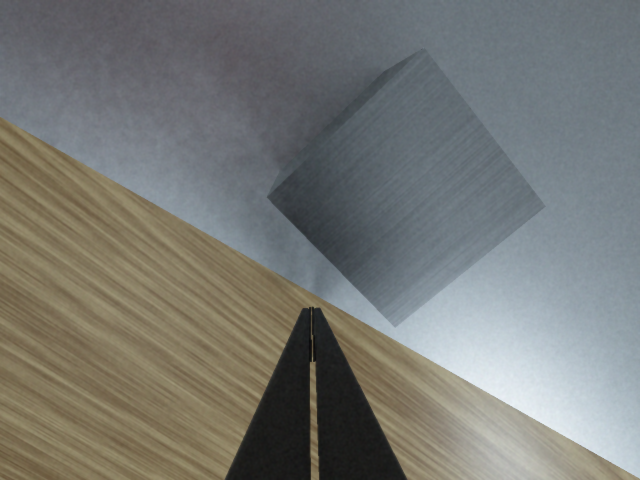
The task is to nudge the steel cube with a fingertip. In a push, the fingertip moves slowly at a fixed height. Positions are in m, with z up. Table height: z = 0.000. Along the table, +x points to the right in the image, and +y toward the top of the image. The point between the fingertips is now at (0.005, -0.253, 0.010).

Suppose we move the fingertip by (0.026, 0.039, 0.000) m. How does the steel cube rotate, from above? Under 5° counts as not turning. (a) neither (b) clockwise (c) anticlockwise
c
